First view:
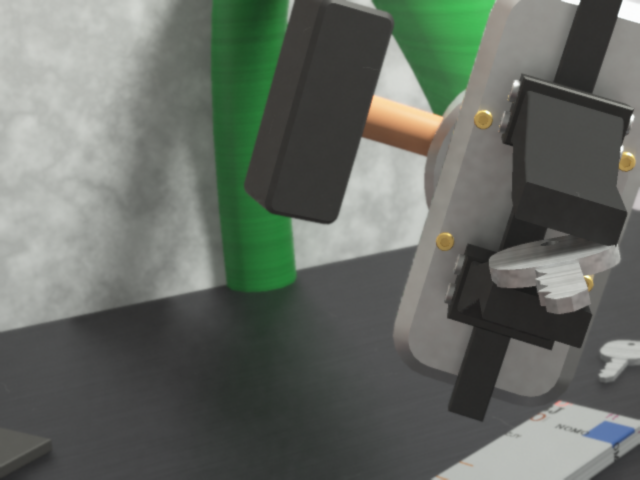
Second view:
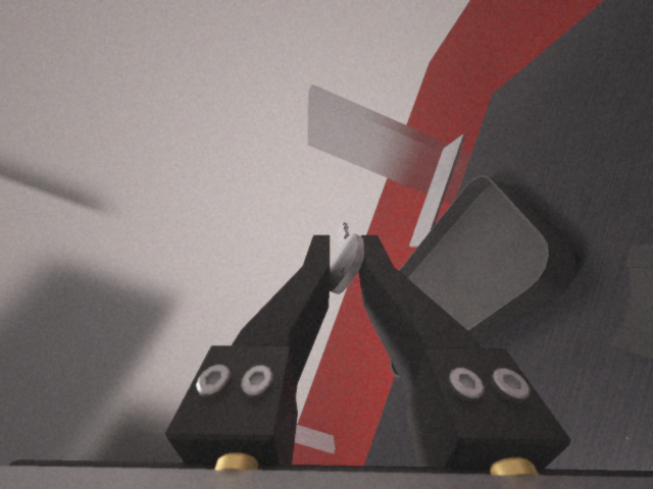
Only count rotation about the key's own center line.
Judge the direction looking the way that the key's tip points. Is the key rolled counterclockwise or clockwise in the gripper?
clockwise
